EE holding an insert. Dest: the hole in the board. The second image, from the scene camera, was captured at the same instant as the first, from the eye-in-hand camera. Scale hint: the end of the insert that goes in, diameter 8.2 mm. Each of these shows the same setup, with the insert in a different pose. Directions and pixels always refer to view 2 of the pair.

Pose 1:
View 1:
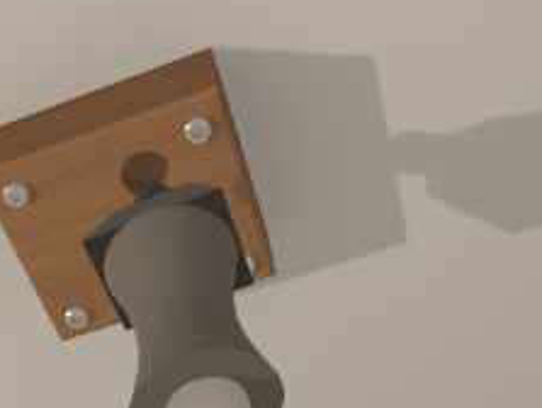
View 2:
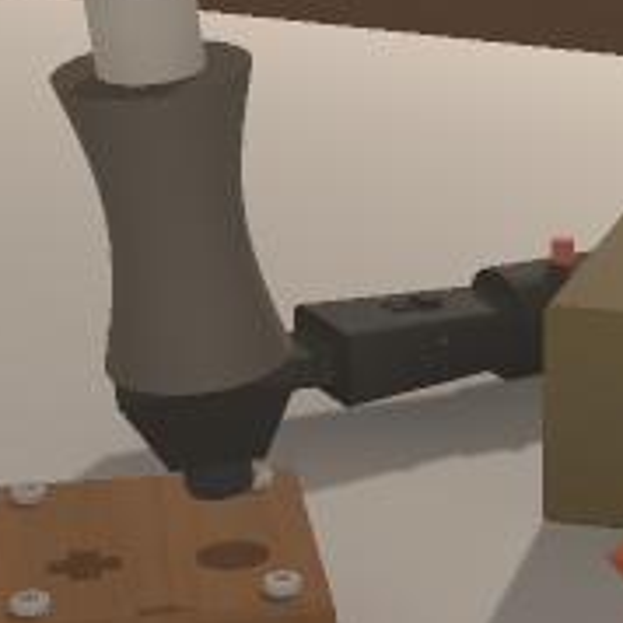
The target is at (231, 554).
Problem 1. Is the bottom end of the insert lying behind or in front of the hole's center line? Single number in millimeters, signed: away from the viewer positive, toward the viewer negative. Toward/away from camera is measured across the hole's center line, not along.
-1.1
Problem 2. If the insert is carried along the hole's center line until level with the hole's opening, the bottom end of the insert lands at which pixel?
(225, 558)
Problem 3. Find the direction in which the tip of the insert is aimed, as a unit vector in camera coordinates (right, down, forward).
[0.05, 0.83, 0.56]

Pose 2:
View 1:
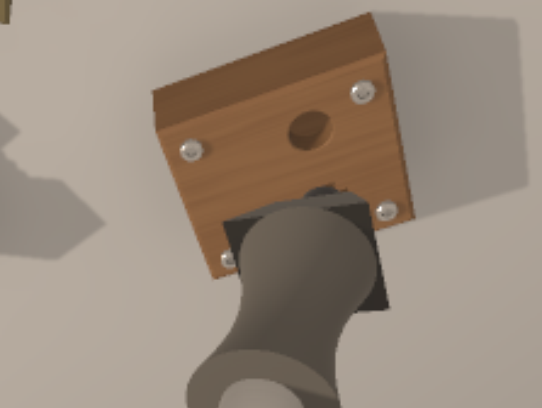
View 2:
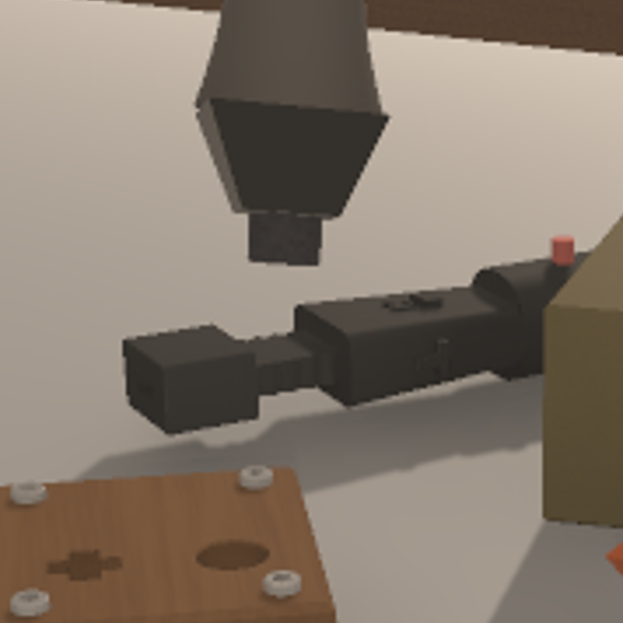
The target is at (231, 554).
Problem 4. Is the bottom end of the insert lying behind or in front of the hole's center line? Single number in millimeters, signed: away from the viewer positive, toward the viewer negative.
1.5
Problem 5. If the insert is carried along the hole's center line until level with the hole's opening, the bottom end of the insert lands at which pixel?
(299, 546)
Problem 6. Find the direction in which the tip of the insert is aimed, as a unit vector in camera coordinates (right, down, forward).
[-0.07, 0.98, 0.18]

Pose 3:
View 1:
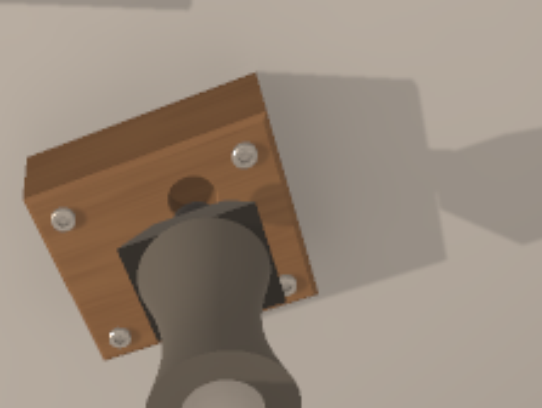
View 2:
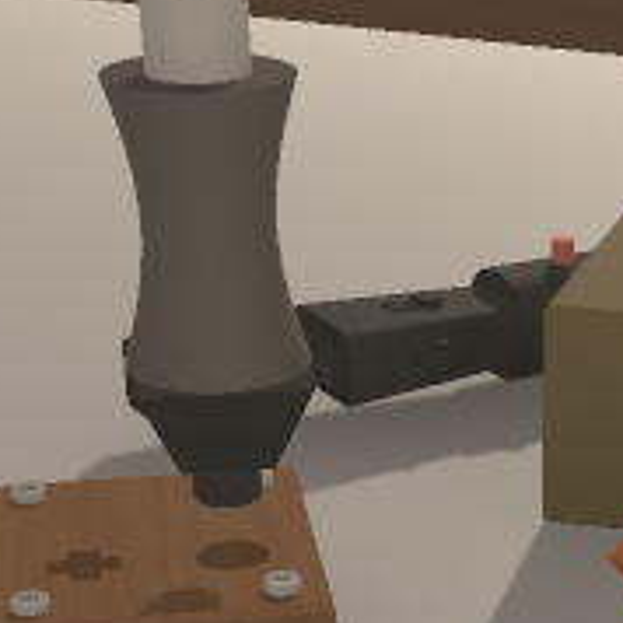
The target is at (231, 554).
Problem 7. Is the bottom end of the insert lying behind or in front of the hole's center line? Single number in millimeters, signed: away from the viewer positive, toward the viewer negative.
0.0
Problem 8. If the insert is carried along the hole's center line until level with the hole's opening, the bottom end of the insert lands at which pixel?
(231, 554)
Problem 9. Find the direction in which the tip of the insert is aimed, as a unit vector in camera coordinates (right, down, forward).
[-0.02, 0.88, 0.48]

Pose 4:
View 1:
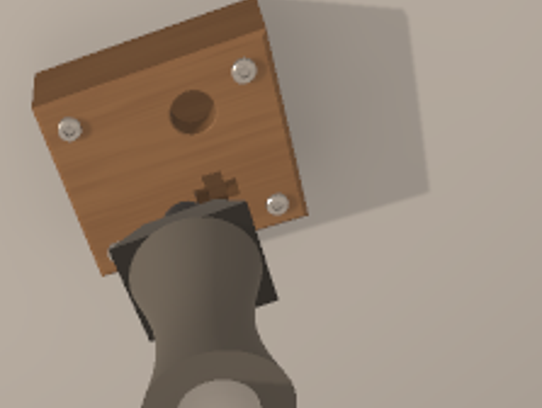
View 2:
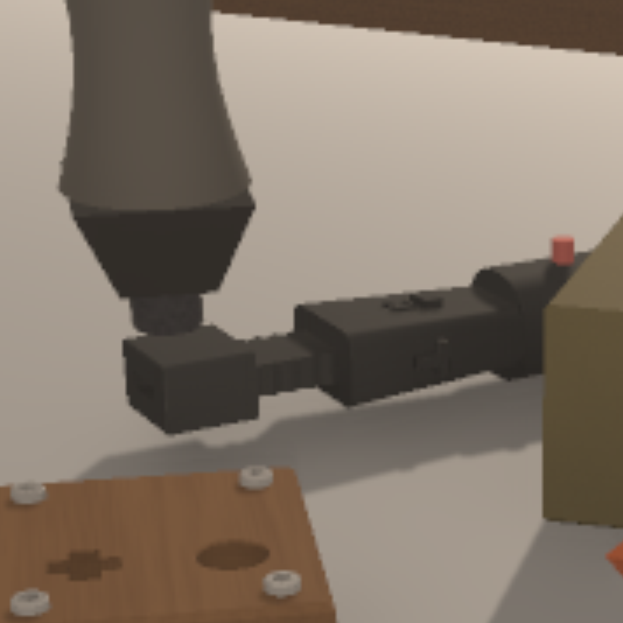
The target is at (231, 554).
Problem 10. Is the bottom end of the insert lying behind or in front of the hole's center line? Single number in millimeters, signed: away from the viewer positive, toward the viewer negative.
4.5
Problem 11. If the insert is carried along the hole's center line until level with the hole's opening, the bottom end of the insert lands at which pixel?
(185, 542)
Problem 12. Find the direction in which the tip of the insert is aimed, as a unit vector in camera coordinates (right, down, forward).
[-0.01, 0.87, 0.50]
